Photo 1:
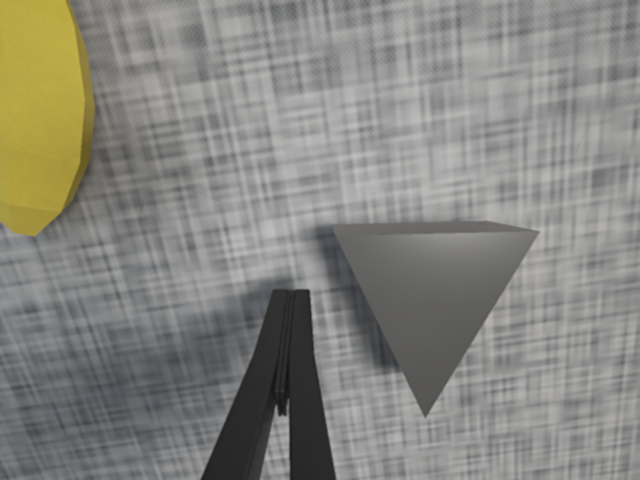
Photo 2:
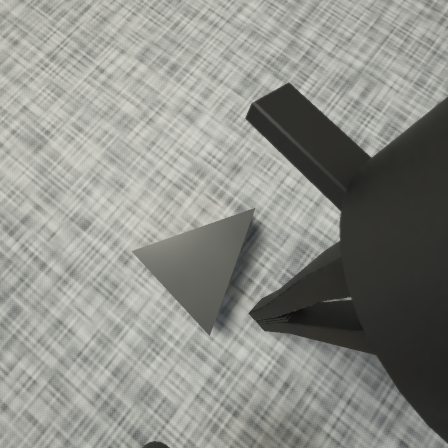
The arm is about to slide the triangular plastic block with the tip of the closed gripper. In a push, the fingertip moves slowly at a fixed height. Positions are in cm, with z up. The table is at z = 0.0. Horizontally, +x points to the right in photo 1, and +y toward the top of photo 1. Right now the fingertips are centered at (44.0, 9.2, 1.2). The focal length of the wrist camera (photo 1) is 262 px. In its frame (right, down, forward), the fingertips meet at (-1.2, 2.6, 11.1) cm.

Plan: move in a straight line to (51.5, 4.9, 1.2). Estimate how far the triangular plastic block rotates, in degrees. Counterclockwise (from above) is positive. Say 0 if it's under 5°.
26

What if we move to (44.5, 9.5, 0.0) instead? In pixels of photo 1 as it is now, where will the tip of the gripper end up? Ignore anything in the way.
(306, 282)

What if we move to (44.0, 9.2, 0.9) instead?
(292, 299)

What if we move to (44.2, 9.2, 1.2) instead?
(297, 299)
